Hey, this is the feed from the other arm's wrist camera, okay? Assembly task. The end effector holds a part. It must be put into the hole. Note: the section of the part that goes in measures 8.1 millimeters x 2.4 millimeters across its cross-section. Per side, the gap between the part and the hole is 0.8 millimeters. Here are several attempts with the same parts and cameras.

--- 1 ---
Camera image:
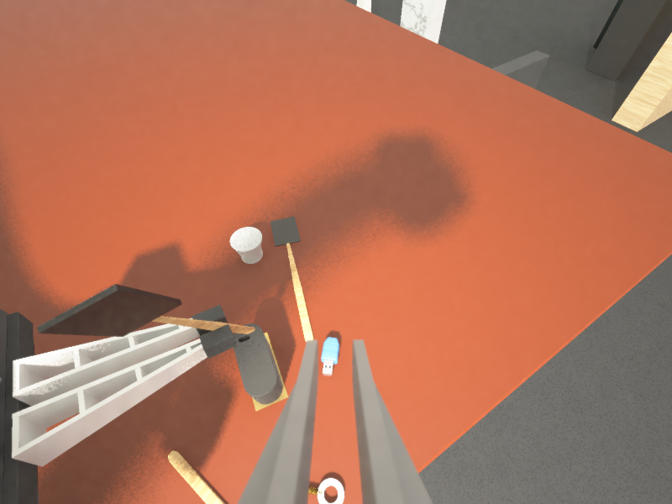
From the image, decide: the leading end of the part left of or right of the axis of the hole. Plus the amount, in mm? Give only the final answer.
Right, 8.0 mm
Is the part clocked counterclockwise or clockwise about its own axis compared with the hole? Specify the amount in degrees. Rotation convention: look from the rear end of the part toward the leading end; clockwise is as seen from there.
Counterclockwise, 4°
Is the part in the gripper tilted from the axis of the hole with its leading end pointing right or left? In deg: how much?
Right, 7°
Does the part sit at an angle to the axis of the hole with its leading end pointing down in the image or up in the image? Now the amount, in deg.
Up, 17°
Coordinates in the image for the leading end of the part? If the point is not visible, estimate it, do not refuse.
[252, 330]
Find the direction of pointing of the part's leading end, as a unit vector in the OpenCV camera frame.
[0.13, 0.26, 0.96]

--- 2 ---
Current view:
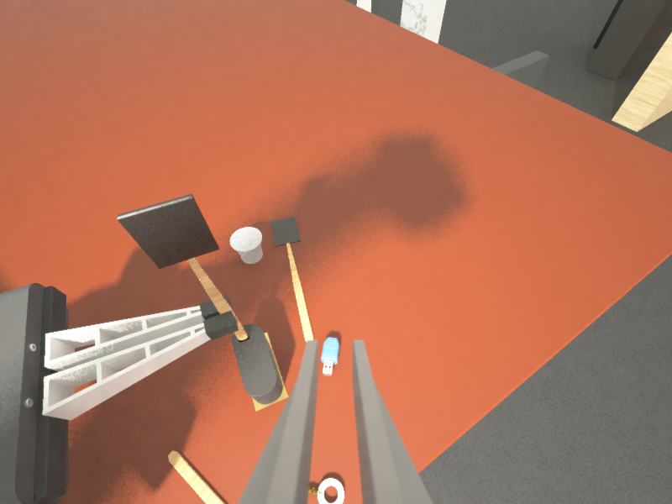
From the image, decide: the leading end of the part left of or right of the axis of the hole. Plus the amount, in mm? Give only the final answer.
0.0 mm
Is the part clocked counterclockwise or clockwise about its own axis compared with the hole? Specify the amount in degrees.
0°
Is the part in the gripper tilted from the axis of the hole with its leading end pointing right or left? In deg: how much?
0°
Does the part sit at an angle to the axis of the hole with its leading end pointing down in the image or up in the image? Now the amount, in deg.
0°
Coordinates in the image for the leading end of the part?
[244, 338]
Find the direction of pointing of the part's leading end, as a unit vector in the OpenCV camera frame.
[0.00, 0.54, 0.84]

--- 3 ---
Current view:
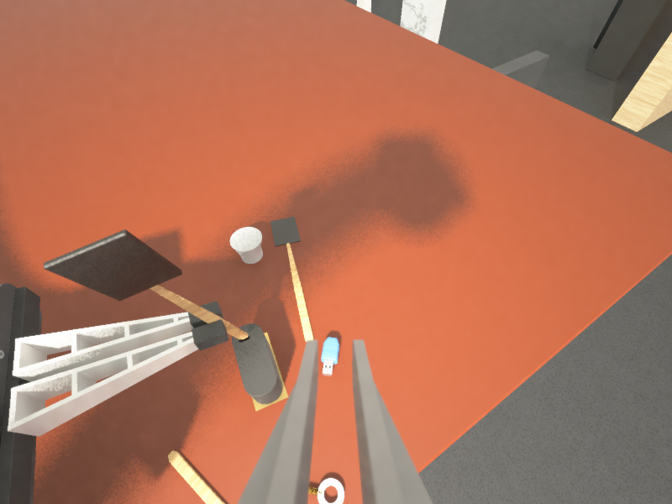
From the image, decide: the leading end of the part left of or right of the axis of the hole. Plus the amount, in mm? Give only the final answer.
Right, 3.0 mm
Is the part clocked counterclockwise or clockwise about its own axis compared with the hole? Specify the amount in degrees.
0°
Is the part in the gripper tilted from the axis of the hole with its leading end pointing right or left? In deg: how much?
Right, 6°
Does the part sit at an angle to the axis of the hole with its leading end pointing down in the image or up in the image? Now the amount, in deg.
Up, 8°
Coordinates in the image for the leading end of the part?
[245, 337]
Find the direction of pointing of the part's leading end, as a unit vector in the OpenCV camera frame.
[0.11, 0.41, 0.91]

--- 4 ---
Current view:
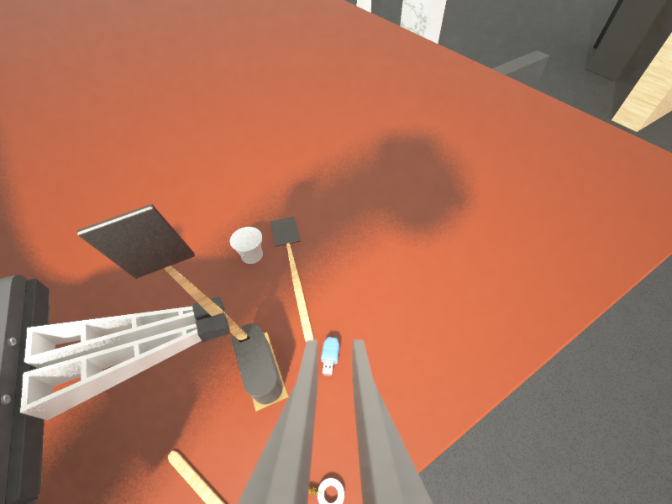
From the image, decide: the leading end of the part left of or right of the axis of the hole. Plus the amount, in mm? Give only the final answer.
Left, 0.2 mm
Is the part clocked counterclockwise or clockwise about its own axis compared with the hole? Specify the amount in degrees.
Clockwise, 1°
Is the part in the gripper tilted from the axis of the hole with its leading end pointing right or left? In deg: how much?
Right, 5°
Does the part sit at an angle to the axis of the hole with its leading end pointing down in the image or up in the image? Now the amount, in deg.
Up, 2°
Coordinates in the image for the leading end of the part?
[244, 338]
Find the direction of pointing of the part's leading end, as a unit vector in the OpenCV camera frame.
[0.09, 0.50, 0.86]

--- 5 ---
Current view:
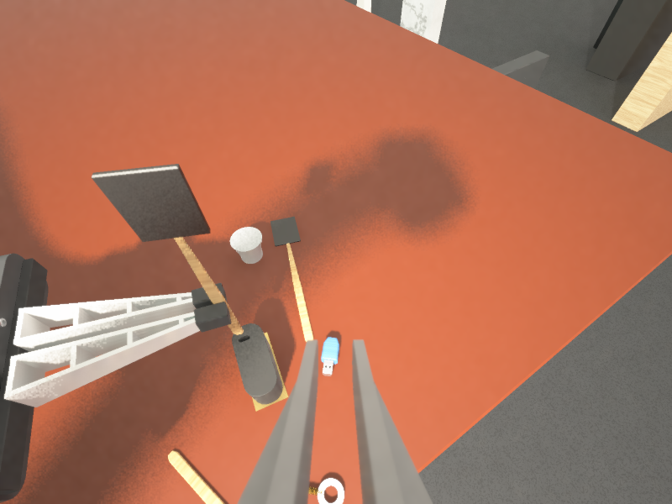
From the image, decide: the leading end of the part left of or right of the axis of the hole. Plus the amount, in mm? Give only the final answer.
Right, 0.9 mm
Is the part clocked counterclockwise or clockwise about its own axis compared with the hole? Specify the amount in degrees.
Clockwise, 13°
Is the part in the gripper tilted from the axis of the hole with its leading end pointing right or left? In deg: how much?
0°
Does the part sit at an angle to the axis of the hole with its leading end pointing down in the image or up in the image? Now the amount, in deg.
Down, 1°
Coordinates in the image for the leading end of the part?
[239, 333]
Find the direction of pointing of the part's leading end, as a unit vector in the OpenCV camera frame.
[-0.01, 0.55, 0.83]

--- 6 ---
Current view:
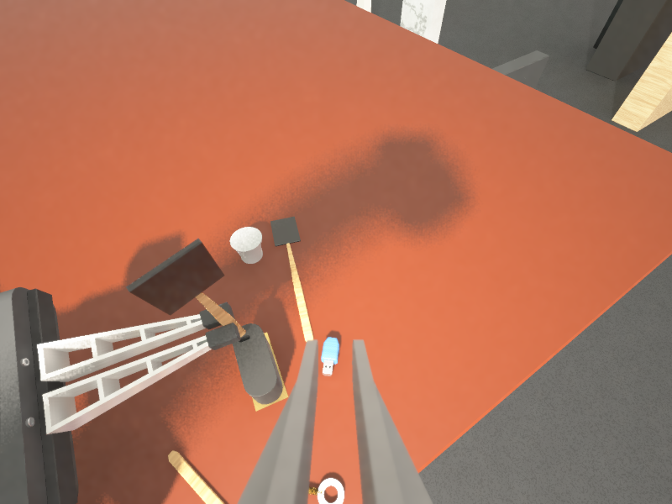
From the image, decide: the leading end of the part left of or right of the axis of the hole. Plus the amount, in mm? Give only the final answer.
Left, 1.3 mm
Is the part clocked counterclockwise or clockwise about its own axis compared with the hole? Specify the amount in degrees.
Counterclockwise, 20°
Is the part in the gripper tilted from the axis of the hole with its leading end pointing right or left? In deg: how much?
Left, 4°
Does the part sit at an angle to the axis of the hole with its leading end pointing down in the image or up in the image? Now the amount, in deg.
Up, 10°
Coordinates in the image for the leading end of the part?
[242, 334]
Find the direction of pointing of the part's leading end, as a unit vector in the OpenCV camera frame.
[-0.08, 0.37, 0.92]

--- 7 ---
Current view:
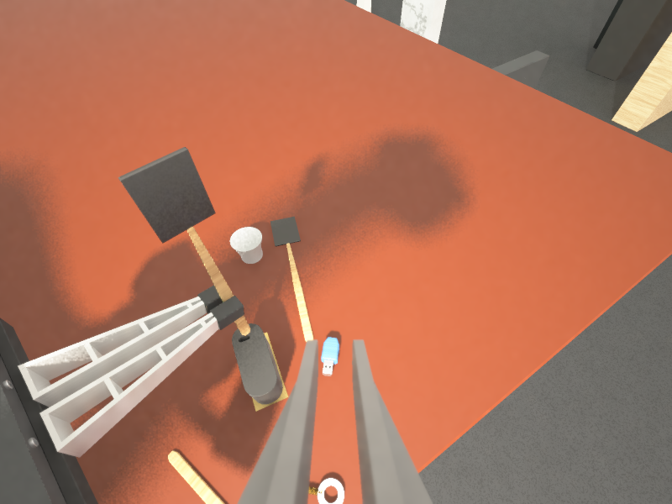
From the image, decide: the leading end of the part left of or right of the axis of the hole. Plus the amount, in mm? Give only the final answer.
Right, 3.9 mm
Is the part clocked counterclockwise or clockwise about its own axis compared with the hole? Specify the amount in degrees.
Counterclockwise, 20°
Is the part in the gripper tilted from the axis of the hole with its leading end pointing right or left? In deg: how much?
Right, 2°
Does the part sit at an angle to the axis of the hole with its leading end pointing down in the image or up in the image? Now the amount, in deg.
Down, 6°
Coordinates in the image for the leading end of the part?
[247, 333]
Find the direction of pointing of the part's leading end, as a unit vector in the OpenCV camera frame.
[0.04, 0.62, 0.78]
